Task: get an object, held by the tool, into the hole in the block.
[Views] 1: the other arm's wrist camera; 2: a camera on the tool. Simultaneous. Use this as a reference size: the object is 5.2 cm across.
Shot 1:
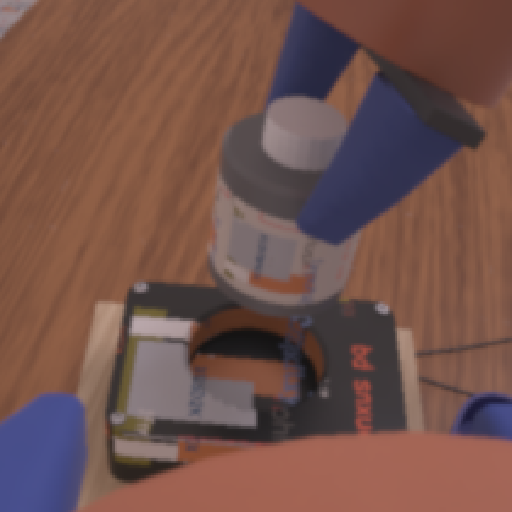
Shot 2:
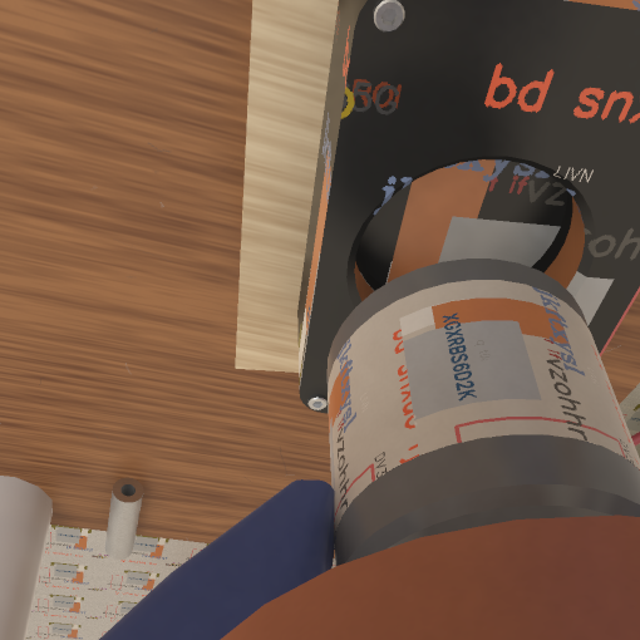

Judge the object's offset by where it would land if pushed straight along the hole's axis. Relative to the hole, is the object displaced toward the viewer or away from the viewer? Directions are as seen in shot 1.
Away from the viewer
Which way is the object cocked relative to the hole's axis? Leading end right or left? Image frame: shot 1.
left
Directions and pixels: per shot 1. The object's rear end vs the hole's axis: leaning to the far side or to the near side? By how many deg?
far side, 1 degree
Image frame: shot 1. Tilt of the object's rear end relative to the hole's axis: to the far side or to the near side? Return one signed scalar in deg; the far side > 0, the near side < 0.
+1
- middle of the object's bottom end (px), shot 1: (276, 271)
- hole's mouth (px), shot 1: (256, 352)
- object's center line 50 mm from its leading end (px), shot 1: (299, 158)
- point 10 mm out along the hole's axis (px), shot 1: (258, 335)
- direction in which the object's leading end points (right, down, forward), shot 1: [-0.02, 0.64, 0.76]
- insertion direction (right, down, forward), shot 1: [0.03, 0.64, 0.77]
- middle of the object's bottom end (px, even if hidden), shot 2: (454, 361)
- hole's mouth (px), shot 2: (469, 270)
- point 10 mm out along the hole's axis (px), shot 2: (475, 298)
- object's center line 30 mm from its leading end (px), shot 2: (477, 476)
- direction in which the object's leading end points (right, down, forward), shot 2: [-0.03, -0.77, 0.63]
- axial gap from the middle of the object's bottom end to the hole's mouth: 35 mm
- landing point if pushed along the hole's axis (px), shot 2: (433, 252)
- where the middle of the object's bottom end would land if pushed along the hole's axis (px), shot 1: (266, 335)
